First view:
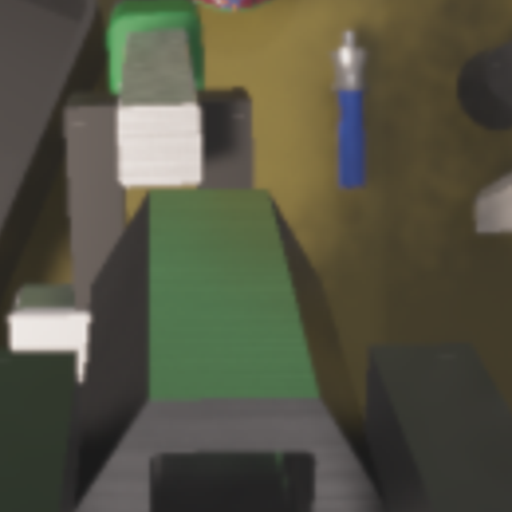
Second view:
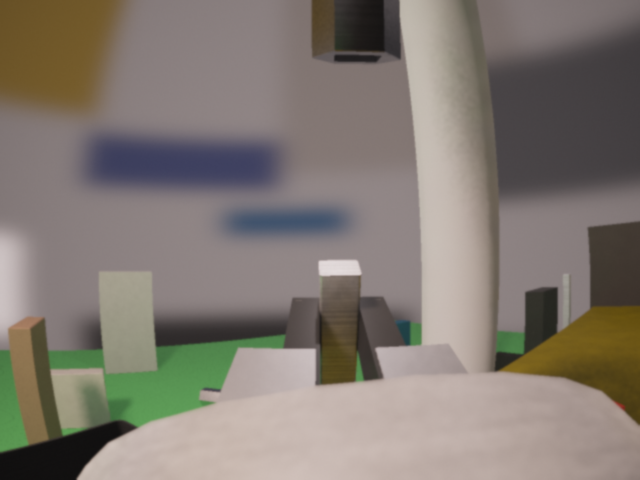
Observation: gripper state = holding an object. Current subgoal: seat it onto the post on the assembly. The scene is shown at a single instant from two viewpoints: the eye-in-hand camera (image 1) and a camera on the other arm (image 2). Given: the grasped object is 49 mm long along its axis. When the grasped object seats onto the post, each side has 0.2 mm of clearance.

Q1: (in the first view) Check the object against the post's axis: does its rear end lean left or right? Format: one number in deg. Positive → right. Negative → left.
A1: 0
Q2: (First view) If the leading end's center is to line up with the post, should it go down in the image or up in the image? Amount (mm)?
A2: Up, 0.3 mm
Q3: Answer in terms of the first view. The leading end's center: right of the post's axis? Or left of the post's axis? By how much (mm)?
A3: Right, 4.9 mm
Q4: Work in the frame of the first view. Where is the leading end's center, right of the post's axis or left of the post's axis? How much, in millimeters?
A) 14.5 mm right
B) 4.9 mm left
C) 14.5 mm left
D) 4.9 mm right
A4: D
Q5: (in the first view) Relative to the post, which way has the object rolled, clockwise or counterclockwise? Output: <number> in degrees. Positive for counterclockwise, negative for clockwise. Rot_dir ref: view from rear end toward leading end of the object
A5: -2
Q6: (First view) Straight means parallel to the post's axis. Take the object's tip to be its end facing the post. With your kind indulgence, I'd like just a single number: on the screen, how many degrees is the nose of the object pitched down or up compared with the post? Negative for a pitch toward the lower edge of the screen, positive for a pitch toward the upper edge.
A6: +4°
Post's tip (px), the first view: [159, 145]
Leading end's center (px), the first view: [207, 282]
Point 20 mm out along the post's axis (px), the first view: [160, 178]
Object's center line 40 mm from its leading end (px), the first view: [225, 463]
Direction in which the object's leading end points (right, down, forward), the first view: [-0.01, -0.28, 0.96]
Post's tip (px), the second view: [339, 267]
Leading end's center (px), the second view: [356, 58]
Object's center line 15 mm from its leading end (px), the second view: [356, 11]
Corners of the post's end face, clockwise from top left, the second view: [319, 260], [357, 260], [361, 274], [319, 275]
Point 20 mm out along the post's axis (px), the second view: [340, 204]
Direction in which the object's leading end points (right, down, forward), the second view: [0.01, 0.94, 0.34]
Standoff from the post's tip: 63.8 mm
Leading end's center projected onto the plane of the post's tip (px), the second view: [354, 267]
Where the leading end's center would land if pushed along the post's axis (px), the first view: [190, 147]
